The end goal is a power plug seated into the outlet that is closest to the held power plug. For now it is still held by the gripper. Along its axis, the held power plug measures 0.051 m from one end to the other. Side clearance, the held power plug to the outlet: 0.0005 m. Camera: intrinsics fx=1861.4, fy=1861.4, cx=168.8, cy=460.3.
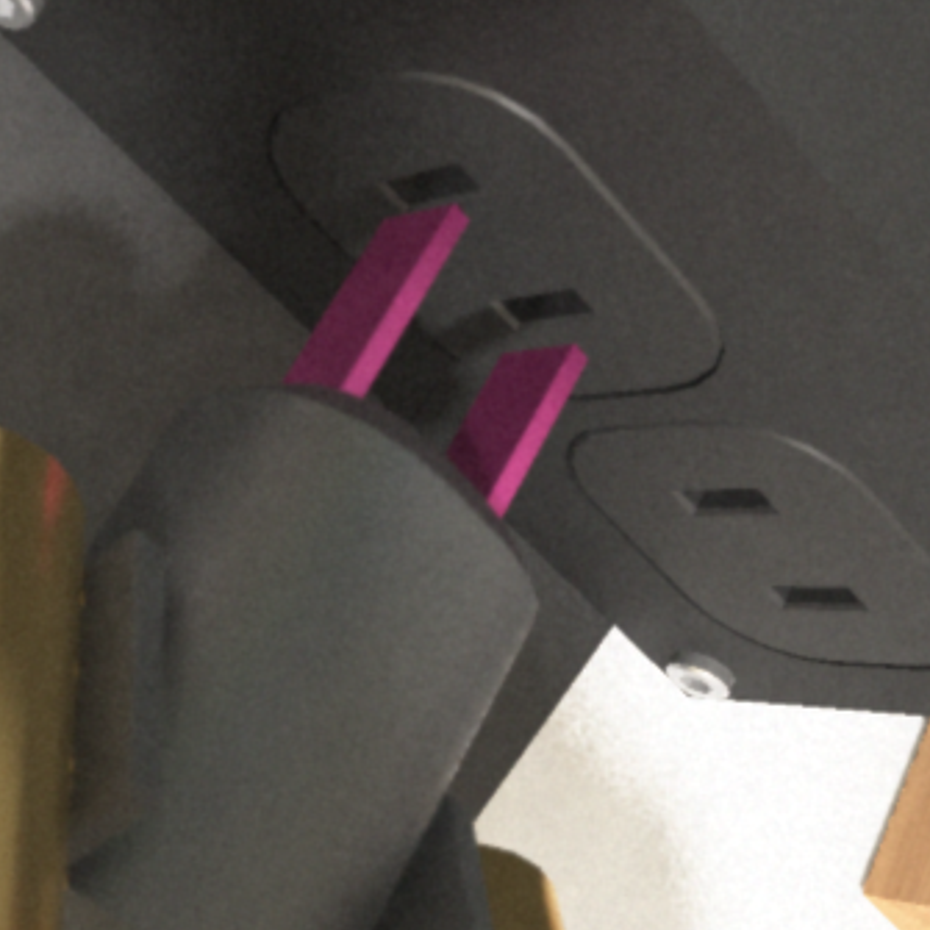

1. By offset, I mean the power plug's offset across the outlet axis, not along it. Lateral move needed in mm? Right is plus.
-1 mm
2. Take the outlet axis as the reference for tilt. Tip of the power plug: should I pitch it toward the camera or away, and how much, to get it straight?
Toward, 2°
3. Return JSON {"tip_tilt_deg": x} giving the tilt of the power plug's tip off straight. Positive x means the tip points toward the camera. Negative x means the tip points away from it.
{"tip_tilt_deg": -2}
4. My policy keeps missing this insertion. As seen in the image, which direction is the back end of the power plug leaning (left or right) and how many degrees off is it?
Left, 2 degrees
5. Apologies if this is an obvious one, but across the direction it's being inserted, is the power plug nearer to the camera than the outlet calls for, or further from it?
nearer
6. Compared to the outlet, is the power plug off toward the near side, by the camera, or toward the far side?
Toward the near side, 7 mm.
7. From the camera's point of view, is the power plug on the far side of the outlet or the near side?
The near side
